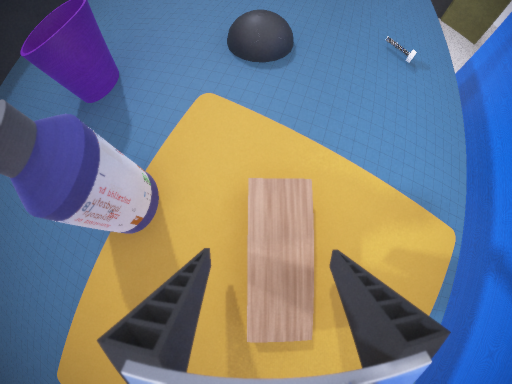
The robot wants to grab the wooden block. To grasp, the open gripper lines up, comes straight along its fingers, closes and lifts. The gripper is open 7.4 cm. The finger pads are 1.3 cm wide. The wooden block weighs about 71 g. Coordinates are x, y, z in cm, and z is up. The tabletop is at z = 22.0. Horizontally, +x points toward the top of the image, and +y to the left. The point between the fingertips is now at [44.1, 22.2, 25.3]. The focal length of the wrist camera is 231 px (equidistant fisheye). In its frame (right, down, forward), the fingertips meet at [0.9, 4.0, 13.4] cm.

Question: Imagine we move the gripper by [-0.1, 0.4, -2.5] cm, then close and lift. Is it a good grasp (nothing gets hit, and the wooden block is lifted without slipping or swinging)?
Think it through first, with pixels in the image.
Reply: Open fingertips: [211, 256] and [314, 257]
Their height above the table: 0.8 cm
Way in: clear.
The fingers overlap it by 2.3 cm from their tips.
Width at the pads: 4.2 cm
Once gripped, the pads press on it head-on.
Weight: about 71 g
Center of mass: [279, 260]
The pads can hold that.
Answer: Yes
